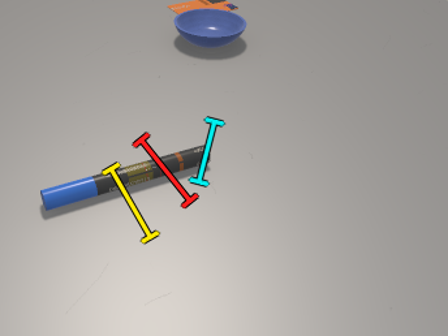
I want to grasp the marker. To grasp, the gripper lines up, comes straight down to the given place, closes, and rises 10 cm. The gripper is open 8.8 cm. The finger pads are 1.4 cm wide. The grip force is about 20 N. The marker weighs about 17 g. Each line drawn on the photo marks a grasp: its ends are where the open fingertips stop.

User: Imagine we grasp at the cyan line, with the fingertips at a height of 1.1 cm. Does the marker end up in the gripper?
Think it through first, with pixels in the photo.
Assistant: Open fingertips: (198, 181) and (214, 121)
Way in: clear.
The fingers overlap it by 0.5 cm from their tips.
They meet a corner or a slope.
That's too steep for friction to hold.
Answer: No
